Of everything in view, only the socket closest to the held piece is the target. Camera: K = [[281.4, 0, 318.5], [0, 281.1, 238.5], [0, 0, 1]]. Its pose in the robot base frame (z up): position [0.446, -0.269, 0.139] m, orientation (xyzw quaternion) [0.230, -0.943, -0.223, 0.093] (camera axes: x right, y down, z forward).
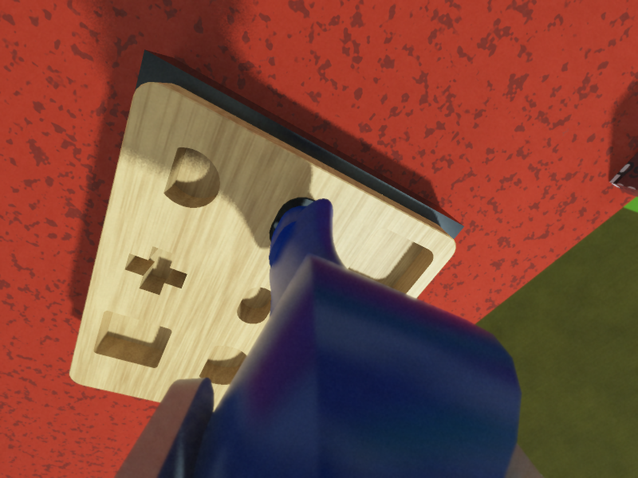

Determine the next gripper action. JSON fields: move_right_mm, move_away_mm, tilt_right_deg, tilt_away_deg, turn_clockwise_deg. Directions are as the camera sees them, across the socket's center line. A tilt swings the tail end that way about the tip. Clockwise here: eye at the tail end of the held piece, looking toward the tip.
{"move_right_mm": 0.0, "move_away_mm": -0.2, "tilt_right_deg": 0, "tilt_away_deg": 0, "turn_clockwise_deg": 0}

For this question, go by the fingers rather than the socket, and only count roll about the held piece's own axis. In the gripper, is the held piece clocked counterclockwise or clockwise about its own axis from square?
Clockwise

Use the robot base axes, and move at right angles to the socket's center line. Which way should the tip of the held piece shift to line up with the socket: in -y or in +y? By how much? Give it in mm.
-y, 0.1 mm

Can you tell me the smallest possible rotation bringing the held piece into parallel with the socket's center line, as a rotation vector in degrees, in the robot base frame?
[0, 0, 0]

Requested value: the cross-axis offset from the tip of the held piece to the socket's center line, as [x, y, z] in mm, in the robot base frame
[0.1, -0.1, 0.0]

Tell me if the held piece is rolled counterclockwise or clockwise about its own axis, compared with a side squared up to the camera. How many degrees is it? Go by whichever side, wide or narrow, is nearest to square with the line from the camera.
Clockwise, 28.8°

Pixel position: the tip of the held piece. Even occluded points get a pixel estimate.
[299, 234]

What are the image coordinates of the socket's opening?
[298, 228]

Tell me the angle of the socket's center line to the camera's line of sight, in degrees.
25.5°

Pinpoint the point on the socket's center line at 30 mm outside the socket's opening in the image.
[300, 271]

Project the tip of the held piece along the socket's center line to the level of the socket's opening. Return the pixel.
[299, 229]
